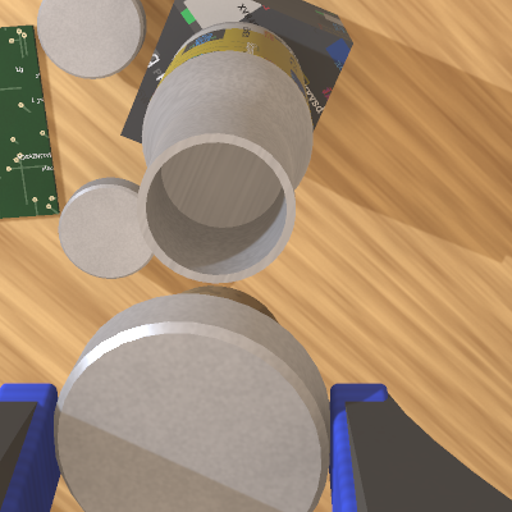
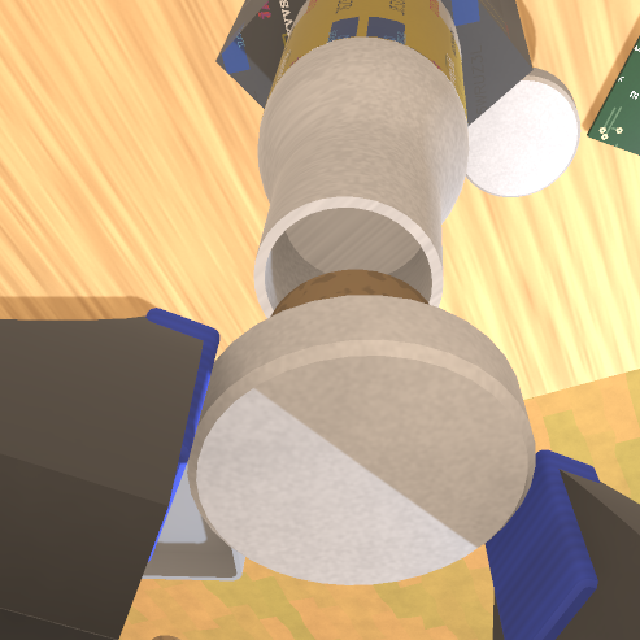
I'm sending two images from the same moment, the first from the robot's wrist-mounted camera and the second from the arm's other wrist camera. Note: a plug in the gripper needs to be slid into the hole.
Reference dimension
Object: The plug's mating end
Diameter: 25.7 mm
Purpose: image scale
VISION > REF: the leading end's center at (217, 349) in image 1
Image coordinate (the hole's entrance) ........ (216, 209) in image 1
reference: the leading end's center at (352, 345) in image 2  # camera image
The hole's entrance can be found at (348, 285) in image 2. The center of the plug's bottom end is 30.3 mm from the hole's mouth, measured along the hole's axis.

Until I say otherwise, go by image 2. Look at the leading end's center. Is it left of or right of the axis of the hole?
right
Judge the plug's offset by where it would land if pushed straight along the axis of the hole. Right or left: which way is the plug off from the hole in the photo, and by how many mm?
Right, 1.5 mm
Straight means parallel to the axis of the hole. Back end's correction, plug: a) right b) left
b
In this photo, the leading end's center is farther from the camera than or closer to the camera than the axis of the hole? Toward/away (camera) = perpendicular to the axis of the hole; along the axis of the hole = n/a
closer
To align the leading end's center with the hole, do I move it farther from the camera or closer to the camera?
farther
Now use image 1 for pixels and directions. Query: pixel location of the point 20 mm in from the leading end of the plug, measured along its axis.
(193, 433)
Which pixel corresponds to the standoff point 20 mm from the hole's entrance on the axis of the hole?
(208, 255)
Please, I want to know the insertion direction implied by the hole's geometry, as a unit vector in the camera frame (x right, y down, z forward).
[0.00, -0.21, 0.98]
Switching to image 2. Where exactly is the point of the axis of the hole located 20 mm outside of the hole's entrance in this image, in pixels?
(339, 363)
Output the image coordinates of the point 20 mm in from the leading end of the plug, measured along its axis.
(360, 460)
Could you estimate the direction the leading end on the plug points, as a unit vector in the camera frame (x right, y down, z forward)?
[-0.03, -0.71, 0.70]
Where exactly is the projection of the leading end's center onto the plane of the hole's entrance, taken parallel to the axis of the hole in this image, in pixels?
(364, 223)
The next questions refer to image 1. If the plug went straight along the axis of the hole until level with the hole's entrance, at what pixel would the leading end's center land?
(226, 263)
